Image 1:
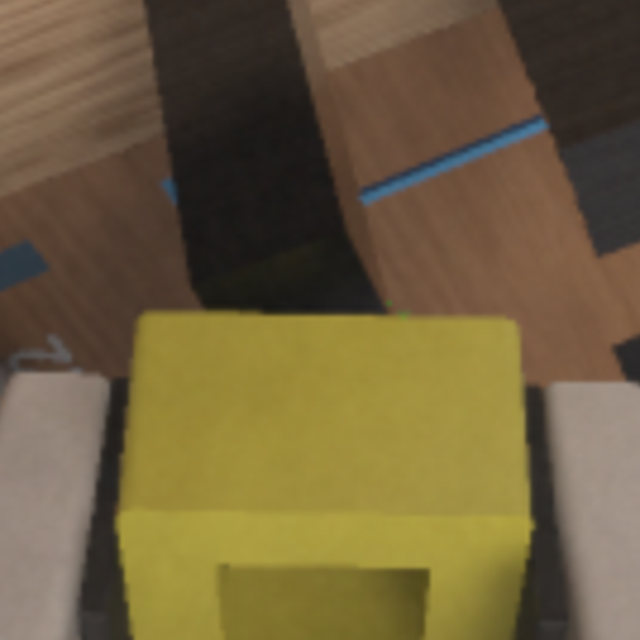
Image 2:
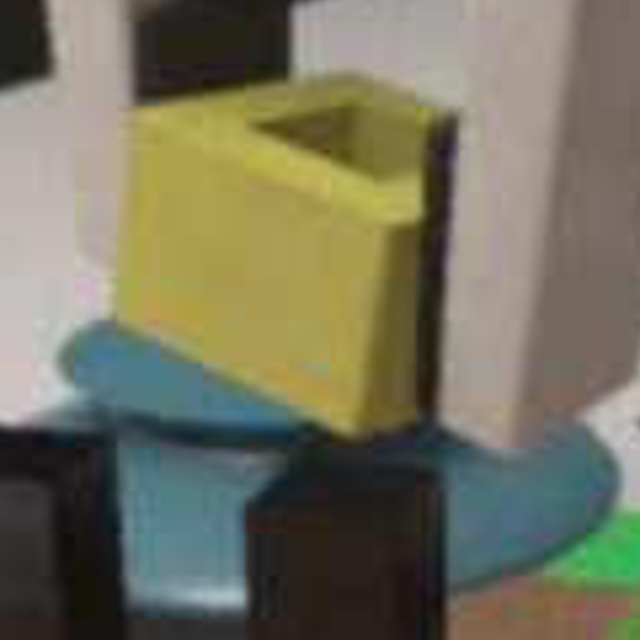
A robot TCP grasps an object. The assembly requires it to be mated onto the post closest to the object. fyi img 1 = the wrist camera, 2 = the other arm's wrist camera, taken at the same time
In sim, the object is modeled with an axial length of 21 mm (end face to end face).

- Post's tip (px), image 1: (296, 310)
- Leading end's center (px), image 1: (325, 428)
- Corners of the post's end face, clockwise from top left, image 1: (190, 288), (346, 230), (397, 332), (249, 386)
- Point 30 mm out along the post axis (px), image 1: (350, 553)
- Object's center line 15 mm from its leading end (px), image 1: (323, 563)
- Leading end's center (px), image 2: (338, 342)
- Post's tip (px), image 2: (344, 488)
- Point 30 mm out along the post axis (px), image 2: (335, 199)
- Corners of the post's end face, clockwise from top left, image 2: (240, 507), (300, 453), (446, 469), (392, 524)
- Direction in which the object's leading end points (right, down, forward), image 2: [-0.14, 0.89, 0.44]
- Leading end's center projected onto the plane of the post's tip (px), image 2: (343, 487)
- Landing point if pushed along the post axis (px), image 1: (299, 311)
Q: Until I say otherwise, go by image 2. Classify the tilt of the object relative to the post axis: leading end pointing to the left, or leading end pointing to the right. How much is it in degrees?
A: 10° left
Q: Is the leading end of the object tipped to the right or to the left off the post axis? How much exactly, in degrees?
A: 10° left
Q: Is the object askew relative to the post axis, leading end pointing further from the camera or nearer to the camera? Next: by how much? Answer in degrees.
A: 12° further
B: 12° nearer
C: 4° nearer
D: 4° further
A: D
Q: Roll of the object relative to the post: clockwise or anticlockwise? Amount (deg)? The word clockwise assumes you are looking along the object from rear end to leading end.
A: 20° clockwise
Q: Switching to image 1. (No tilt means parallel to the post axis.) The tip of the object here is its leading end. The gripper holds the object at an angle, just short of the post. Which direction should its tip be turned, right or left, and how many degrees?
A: Left, 11 degrees
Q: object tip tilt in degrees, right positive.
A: 11
